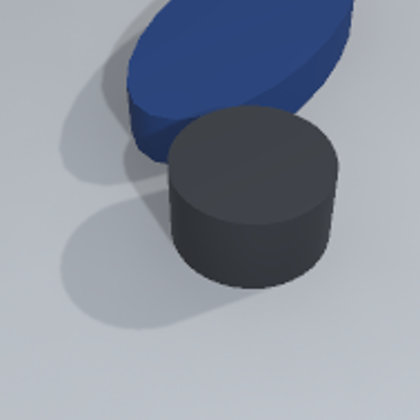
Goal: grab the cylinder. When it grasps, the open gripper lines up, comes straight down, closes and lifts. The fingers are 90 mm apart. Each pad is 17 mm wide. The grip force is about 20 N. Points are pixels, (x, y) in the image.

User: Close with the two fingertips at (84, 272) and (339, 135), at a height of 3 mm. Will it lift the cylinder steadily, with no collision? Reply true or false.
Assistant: true
